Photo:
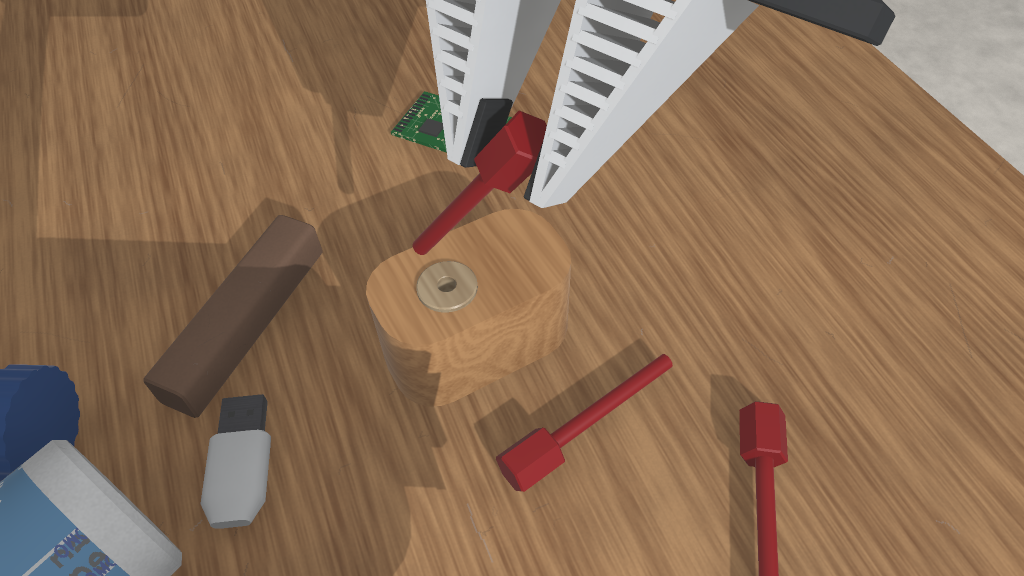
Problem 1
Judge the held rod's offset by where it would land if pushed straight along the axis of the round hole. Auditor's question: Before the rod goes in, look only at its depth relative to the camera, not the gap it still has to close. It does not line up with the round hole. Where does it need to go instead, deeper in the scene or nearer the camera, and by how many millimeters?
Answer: Nearer the camera, 7.0 mm

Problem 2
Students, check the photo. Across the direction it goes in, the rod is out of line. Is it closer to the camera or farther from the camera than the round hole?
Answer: Farther

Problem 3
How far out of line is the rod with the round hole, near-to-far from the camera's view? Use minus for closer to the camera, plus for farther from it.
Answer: +7.0 mm

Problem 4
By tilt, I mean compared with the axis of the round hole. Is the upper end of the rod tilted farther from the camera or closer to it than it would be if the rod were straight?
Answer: closer

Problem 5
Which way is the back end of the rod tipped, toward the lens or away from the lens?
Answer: Toward the lens

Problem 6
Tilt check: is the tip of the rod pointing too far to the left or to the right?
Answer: left

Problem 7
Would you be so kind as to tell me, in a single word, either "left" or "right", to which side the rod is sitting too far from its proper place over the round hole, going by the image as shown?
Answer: left
